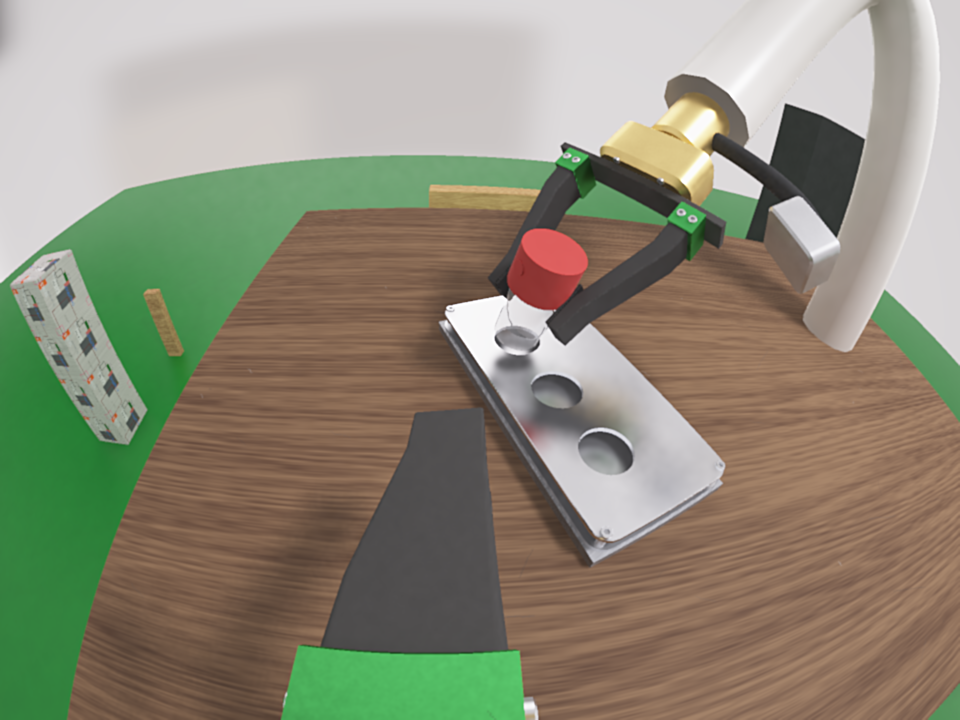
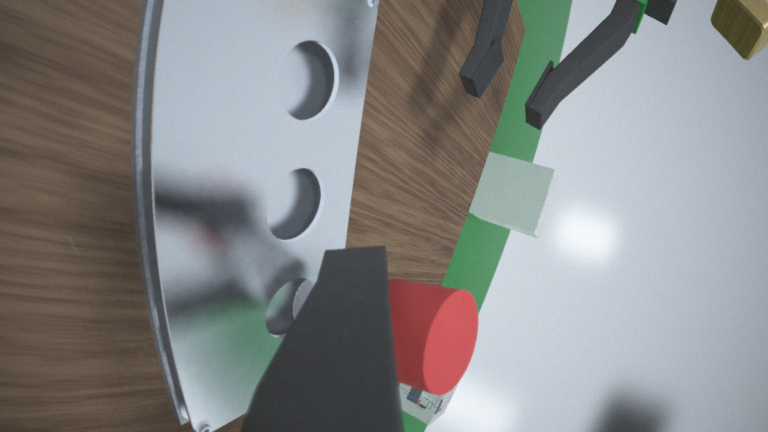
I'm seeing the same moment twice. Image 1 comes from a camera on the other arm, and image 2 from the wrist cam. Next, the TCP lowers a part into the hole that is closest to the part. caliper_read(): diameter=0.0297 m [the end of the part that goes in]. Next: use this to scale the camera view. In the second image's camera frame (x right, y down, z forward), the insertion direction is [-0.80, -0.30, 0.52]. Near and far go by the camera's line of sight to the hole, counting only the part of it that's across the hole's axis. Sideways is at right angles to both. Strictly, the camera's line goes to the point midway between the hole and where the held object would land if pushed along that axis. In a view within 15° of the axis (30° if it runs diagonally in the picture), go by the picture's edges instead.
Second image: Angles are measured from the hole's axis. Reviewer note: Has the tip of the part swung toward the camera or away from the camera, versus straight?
The tip has swung 14° away from the camera.

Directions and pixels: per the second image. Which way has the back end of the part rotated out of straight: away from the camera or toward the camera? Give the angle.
Toward the camera, 14°

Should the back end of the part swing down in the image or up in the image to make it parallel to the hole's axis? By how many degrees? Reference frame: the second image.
down, 9 degrees

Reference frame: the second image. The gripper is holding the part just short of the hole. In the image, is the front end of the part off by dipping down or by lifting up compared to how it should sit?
down

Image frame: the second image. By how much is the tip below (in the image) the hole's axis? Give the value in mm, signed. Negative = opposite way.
-8.4

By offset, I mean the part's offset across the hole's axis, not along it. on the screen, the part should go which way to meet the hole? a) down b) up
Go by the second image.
a
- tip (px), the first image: (516, 333)
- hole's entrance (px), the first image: (517, 339)
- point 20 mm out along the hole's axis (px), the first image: (520, 314)
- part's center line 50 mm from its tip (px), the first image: (542, 277)
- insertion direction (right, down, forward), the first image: [-0.06, 0.76, 0.65]
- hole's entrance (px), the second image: (292, 308)
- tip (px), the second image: (317, 304)
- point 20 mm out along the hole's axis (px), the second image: (322, 328)
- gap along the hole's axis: 11.1 mm
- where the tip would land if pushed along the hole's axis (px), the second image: (301, 294)
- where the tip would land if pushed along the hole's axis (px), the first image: (514, 346)
